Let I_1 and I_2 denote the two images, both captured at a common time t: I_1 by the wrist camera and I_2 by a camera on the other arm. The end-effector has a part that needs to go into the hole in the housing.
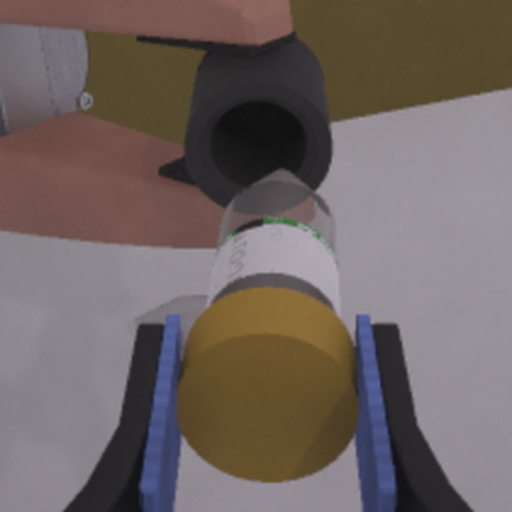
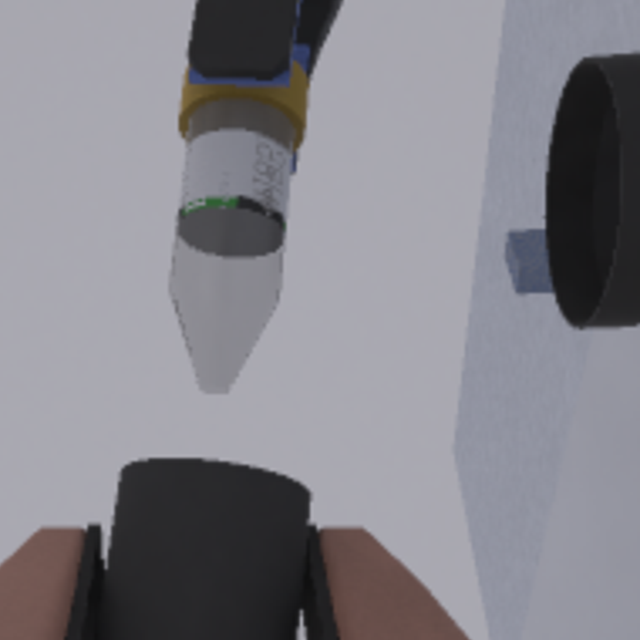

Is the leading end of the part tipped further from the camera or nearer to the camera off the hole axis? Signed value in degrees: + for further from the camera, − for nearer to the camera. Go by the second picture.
3
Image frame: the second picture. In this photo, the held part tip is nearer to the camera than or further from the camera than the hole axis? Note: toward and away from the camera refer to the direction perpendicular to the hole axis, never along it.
further
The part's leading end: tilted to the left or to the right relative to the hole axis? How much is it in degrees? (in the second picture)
right, 1°
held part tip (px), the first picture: [282, 181]
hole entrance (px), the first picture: [258, 150]
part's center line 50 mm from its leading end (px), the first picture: [268, 378]
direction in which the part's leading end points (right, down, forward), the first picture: [0.05, -0.33, 0.94]
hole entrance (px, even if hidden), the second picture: [215, 485]
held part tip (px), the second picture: [213, 390]
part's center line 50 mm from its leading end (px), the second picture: [243, 112]
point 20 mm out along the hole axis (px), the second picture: [230, 360]
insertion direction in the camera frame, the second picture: [-0.13, 0.95, -0.28]
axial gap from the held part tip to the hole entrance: 16.4 mm
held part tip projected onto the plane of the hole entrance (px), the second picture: [200, 490]
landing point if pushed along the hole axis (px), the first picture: [280, 137]
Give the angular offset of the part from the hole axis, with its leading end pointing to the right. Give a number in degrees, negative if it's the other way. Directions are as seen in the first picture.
3
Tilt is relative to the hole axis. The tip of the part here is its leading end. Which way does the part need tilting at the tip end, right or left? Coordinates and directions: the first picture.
Left
